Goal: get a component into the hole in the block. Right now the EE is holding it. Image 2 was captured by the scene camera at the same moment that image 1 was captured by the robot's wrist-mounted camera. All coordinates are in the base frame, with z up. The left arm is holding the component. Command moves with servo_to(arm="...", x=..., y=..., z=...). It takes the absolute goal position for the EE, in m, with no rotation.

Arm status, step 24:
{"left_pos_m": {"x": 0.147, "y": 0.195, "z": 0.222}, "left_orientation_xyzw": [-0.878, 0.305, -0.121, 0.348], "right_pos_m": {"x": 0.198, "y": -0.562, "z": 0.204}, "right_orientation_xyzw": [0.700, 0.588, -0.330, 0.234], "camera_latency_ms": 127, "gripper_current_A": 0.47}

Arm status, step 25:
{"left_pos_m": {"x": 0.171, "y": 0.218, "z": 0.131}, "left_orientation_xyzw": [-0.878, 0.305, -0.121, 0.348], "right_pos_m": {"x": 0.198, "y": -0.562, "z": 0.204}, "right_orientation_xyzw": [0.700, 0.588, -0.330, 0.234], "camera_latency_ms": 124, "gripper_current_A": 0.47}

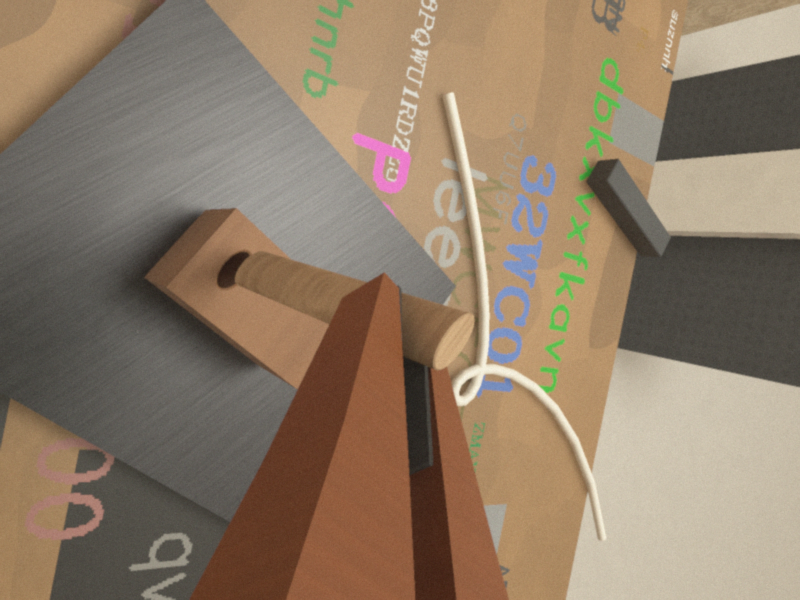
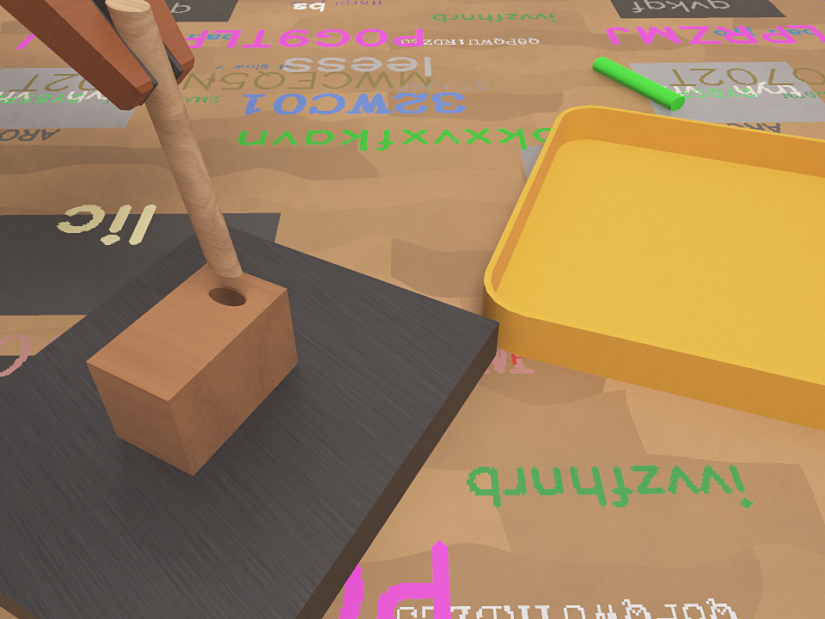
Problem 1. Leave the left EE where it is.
servo_to(arm="left", x=0.171, y=0.218, z=0.131)
